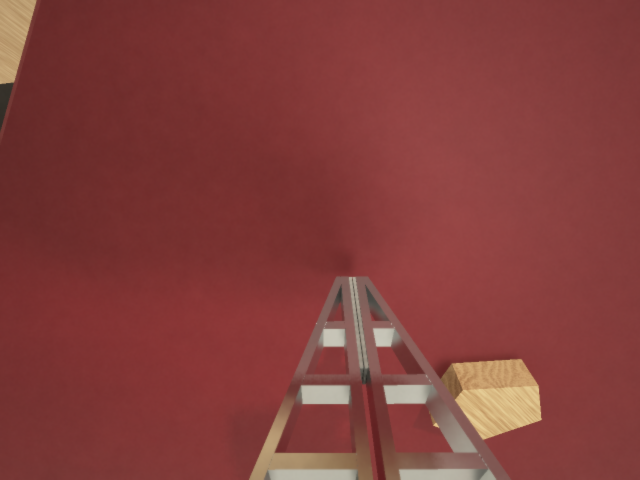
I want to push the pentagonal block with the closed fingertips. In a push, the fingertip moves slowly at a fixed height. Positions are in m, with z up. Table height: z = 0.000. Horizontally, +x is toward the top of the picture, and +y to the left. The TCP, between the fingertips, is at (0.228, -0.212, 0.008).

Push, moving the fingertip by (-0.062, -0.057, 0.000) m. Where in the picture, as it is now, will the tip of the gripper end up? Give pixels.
(469, 389)

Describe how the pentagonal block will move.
It slides along with almost no turn.

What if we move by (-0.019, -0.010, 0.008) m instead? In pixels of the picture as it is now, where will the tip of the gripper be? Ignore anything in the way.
(379, 340)

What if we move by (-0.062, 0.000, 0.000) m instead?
(343, 390)
